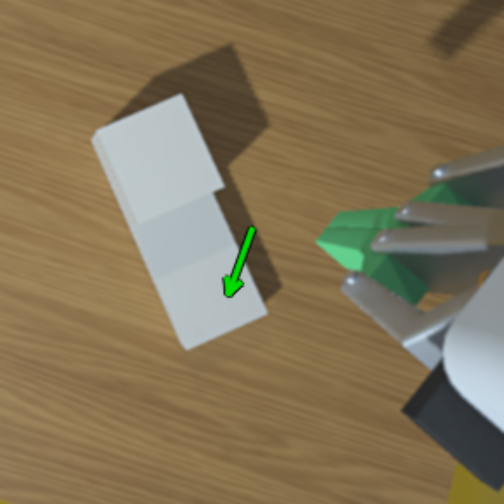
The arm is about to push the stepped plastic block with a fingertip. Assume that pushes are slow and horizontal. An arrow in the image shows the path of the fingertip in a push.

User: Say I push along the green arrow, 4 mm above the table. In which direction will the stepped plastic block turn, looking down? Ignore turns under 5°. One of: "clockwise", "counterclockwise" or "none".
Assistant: clockwise
